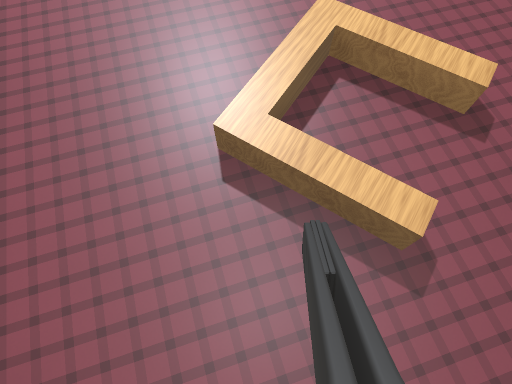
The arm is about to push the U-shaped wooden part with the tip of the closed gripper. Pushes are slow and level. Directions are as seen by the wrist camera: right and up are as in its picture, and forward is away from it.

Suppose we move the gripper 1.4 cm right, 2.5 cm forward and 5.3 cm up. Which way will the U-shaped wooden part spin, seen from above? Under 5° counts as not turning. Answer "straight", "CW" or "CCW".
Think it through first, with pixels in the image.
The push goes from (313, 234) to (334, 114).
In the image, it goes mostly up.
The center of mass is at (337, 97). Projected to the push's height, it's at (338, 93).
The push's line passes through the center of mass.
Pushing up, through the center of mass, slides it with almost no turn.
Answer: straight

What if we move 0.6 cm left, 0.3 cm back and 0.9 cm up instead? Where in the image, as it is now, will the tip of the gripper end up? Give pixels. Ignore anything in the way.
(298, 210)

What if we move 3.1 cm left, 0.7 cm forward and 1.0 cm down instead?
(237, 256)

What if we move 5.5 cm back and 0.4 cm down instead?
(355, 282)
